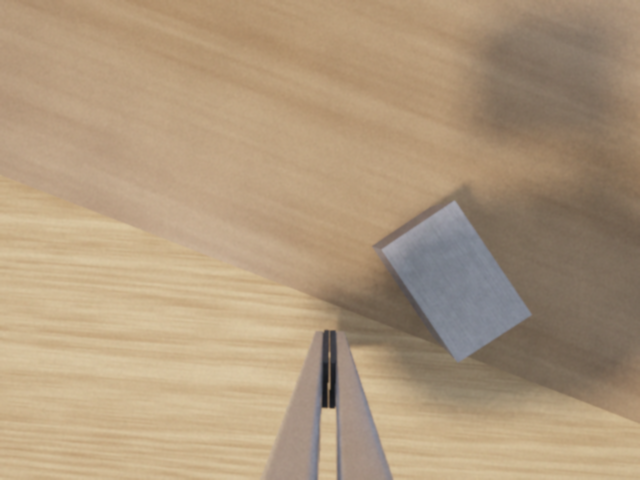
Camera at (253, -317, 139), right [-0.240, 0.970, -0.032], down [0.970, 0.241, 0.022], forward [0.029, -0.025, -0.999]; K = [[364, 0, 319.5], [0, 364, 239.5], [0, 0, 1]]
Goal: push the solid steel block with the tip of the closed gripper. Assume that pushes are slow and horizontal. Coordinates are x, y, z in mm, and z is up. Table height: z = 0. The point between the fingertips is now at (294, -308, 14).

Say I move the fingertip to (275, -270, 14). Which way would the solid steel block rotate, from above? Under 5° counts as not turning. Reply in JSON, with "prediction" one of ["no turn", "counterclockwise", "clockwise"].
{"prediction": "counterclockwise"}

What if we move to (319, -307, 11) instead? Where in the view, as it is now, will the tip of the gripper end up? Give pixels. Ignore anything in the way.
(314, 418)

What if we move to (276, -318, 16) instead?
(313, 295)

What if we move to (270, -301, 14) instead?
(365, 289)

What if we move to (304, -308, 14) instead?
(322, 378)
